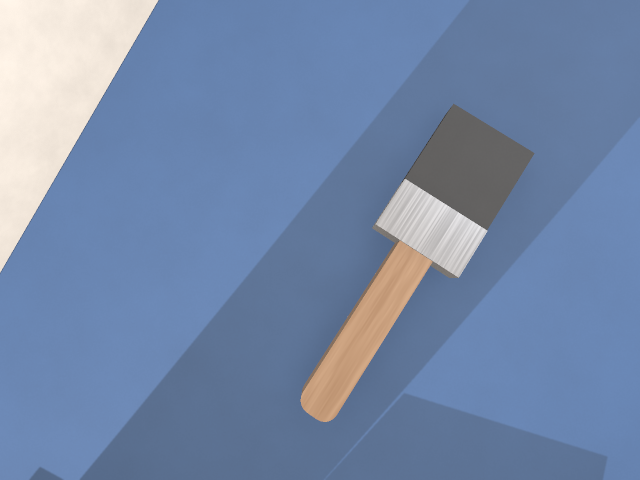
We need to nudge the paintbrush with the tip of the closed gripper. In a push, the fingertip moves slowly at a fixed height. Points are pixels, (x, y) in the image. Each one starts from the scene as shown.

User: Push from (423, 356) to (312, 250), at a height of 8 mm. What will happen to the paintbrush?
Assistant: It slides, and turns clockwise by about 40° (seen from above).

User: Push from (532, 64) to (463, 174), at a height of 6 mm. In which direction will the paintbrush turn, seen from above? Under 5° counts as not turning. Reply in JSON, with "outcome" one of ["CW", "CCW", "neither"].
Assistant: {"outcome": "neither"}

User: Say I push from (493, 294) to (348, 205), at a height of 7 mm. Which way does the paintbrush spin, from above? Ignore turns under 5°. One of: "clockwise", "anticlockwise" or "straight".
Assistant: clockwise

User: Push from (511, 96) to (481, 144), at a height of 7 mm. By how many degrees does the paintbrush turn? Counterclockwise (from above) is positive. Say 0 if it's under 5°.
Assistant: 0

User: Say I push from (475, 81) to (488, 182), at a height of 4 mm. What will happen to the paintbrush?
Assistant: It slides, and turns clockwise by about 10° (seen from above).

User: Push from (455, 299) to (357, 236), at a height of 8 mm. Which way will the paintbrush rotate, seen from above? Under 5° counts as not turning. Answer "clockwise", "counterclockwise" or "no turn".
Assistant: clockwise

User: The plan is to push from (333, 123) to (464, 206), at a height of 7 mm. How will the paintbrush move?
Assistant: It slides, and turns clockwise by about 25° (seen from above).

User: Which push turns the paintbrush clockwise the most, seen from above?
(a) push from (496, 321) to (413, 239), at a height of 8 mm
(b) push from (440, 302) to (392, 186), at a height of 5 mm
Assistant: (b)

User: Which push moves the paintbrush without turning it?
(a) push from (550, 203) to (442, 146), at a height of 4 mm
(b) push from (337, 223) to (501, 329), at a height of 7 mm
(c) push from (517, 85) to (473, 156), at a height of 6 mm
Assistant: (c)
